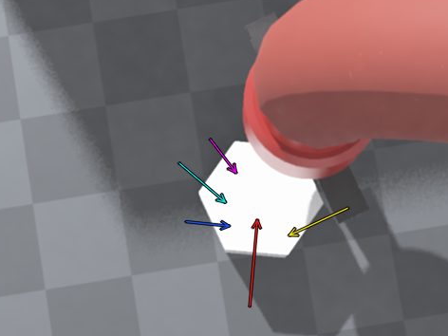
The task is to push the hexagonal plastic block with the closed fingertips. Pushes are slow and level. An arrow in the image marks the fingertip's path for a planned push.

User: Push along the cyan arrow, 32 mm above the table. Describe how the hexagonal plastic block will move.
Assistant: It slides, and turns counterclockwise by about 20° (seen from above).
